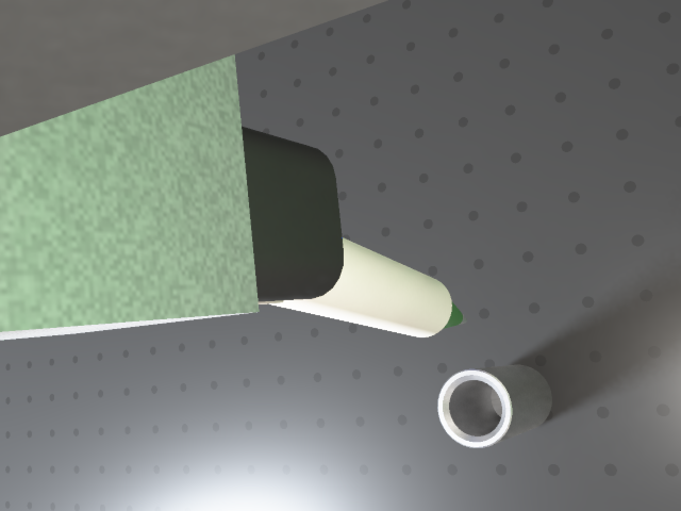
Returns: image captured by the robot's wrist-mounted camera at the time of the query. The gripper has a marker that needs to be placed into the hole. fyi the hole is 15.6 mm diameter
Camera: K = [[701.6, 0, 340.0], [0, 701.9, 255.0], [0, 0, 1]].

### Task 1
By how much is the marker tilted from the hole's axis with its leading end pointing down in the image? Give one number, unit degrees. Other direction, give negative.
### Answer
3.9
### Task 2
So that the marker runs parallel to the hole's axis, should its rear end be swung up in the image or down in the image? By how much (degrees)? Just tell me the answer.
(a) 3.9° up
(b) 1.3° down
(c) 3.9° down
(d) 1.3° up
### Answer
c
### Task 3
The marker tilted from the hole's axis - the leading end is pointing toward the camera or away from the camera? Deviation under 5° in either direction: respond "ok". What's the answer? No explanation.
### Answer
ok
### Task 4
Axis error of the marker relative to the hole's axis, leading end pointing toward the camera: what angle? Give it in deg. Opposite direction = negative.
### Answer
-3.2
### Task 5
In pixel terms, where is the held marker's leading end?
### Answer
[464, 320]
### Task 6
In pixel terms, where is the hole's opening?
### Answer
[473, 408]
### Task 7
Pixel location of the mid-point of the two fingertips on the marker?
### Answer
[226, 238]
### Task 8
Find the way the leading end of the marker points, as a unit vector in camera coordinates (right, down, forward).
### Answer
[0.46, 0.18, 0.87]
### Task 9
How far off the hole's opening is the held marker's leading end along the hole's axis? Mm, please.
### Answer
1.9 mm
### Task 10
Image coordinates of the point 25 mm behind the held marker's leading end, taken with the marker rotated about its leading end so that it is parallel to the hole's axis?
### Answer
[429, 317]
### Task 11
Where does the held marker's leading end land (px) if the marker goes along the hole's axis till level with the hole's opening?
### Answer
[466, 320]
